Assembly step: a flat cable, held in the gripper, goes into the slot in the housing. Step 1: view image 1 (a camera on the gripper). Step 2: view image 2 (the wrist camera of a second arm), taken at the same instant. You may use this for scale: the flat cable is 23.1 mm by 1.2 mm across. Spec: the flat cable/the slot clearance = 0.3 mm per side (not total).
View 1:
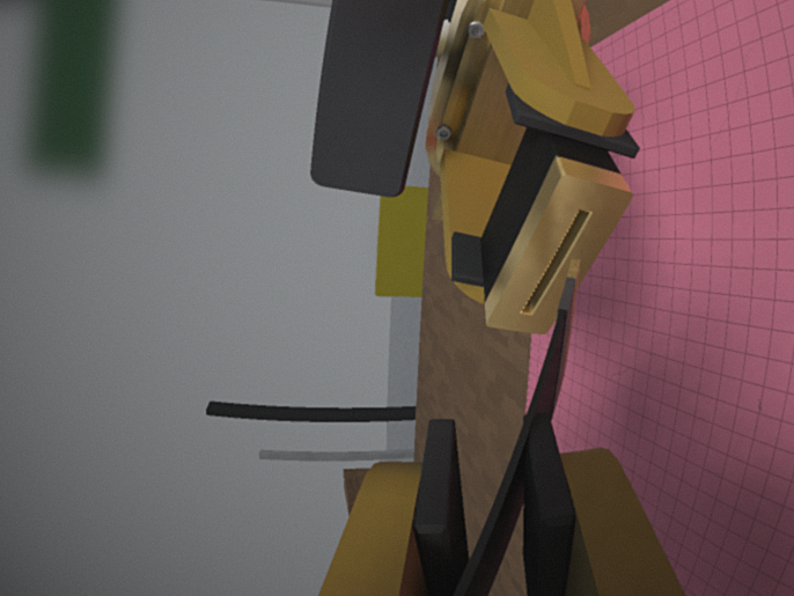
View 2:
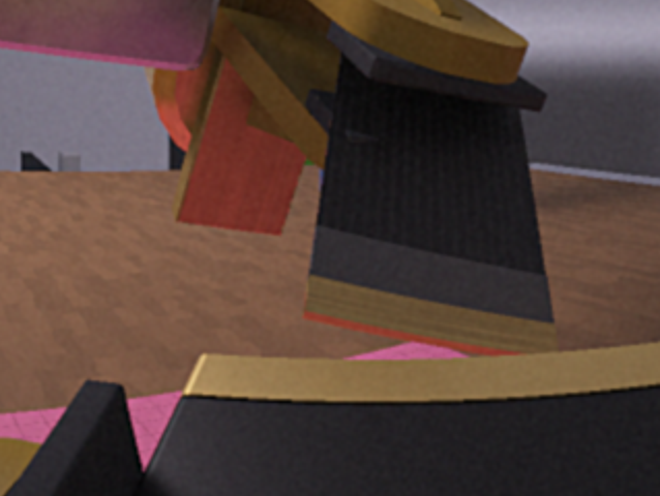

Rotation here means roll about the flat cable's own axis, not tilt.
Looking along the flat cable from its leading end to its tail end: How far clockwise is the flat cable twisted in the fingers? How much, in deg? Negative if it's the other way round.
-2
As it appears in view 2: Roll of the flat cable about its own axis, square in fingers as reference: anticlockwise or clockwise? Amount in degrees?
Anticlockwise, 2°
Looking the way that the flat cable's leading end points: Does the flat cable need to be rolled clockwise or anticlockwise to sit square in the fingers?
Anticlockwise
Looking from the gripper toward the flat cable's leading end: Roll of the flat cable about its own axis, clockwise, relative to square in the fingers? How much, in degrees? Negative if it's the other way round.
2
